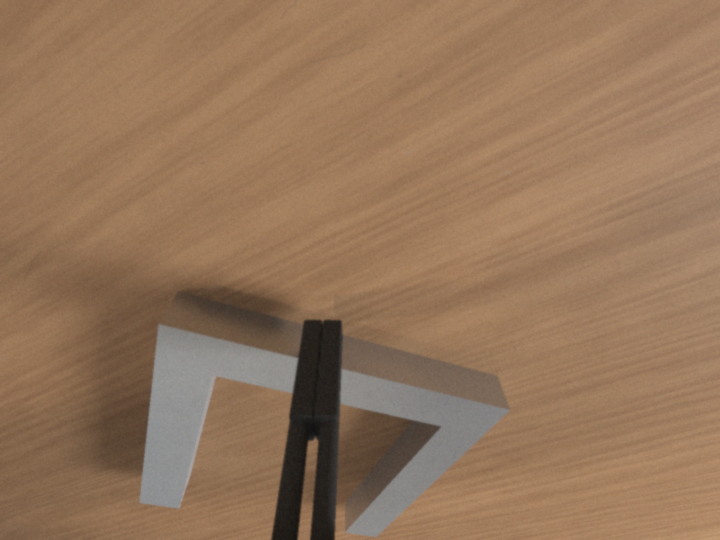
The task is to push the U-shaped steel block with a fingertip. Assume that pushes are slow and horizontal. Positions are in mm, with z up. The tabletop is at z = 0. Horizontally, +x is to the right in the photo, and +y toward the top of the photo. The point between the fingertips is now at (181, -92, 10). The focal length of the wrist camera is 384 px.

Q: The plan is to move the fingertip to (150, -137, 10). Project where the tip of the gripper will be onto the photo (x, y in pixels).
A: (255, 410)

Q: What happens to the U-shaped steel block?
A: It slides, and turns counterclockwise by about 20° (seen from above).
